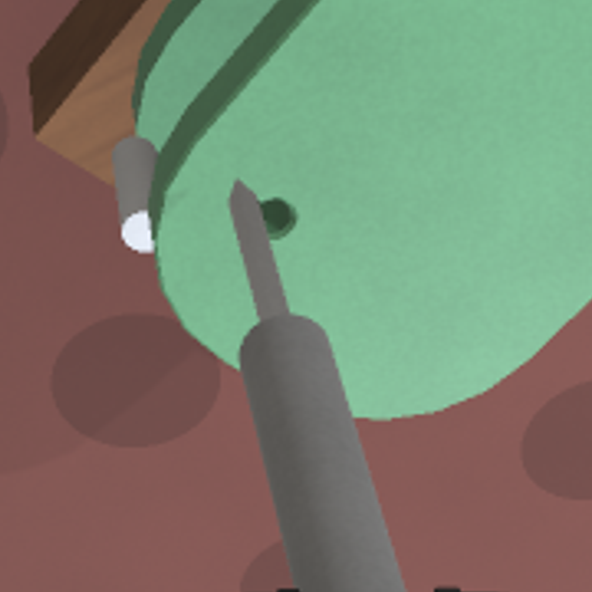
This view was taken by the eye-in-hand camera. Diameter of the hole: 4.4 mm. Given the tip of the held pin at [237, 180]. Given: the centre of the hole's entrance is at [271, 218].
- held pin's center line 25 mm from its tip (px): [274, 315]
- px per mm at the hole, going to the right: 9.8
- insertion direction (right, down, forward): [-0.17, -0.72, 0.67]
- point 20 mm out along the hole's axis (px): [296, 337]
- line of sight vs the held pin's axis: 29°
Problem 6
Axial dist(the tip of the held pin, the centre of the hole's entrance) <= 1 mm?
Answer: no
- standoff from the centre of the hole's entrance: 3.9 mm
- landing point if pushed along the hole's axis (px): [232, 158]
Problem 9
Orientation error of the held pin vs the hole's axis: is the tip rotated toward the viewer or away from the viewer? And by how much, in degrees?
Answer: 5° away
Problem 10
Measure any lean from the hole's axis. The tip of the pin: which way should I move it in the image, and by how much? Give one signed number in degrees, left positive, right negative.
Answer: -2°
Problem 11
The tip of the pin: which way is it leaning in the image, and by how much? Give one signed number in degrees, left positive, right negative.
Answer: 2°
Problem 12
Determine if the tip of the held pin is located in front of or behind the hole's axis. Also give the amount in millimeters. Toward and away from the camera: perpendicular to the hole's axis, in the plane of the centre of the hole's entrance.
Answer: 7.8 mm in front
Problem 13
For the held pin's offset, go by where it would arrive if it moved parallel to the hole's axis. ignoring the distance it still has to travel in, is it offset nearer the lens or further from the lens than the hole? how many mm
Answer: nearer the lens, 7.8 mm
